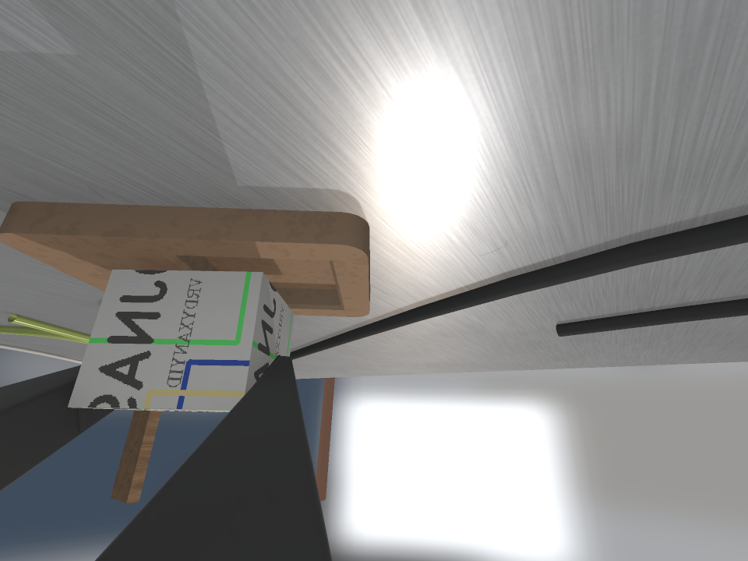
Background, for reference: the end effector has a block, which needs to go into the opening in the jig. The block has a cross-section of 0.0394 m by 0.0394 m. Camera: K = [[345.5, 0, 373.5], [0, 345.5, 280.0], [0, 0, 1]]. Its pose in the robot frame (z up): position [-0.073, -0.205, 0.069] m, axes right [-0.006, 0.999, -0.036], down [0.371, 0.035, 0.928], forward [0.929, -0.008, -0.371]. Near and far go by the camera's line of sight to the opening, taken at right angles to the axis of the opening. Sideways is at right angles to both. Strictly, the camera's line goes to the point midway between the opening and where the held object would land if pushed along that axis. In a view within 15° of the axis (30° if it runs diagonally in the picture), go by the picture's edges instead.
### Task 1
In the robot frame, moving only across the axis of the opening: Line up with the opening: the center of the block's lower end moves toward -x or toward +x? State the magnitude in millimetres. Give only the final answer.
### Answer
+x, 1.4 mm
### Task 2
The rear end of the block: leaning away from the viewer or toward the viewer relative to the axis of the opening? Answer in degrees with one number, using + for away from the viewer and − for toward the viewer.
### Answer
0
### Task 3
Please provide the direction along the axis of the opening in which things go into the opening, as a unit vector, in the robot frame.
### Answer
[0.00, 0.00, -1.00]
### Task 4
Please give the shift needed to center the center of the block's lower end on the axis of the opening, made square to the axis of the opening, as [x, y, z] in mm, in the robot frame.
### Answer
[1.4, 15.5, 0.0]
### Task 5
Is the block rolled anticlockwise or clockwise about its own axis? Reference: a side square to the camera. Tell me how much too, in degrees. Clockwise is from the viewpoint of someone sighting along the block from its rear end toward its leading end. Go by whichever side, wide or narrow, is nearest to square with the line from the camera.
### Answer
anticlockwise, 25 degrees
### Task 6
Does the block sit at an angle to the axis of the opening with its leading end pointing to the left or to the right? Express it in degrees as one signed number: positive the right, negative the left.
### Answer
-1
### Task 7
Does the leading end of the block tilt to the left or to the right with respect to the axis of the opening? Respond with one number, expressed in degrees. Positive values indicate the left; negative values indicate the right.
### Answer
1
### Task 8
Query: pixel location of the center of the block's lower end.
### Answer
[218, 295]
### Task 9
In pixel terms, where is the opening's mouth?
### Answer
[270, 287]
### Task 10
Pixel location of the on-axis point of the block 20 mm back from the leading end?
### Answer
[206, 359]
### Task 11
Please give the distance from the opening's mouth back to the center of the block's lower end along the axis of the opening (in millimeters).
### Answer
3.7 mm
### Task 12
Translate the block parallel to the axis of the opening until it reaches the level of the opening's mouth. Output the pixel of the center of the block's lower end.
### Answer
[220, 284]
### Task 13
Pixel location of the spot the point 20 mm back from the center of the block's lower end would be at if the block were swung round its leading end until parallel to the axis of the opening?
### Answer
[204, 359]
